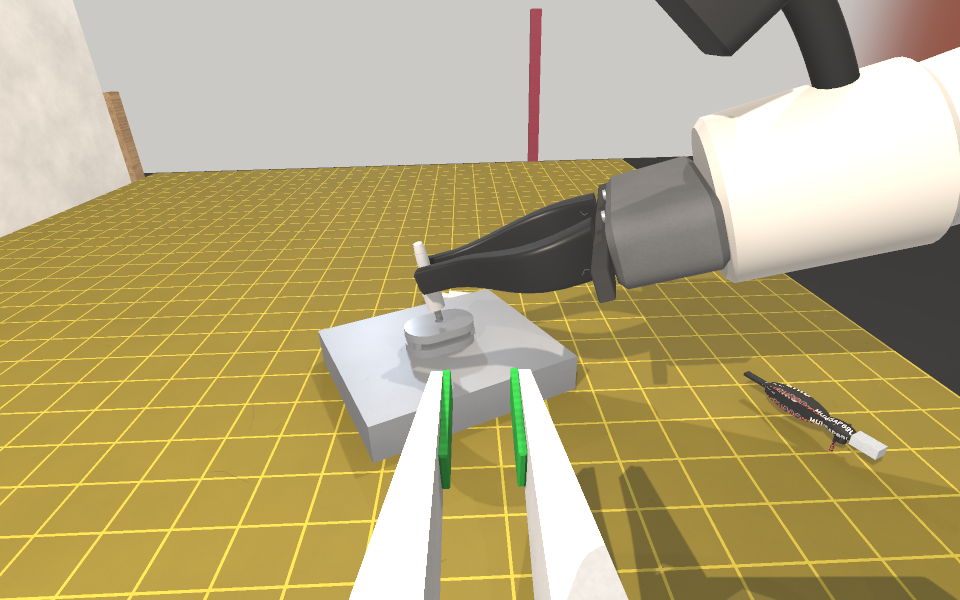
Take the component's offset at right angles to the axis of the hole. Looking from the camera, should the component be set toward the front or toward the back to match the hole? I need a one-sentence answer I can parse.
It should be set toward the back.
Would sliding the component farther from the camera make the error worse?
No
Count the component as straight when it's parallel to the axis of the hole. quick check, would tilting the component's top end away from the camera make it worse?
no
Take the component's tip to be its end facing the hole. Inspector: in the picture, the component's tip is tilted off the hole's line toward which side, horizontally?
Right
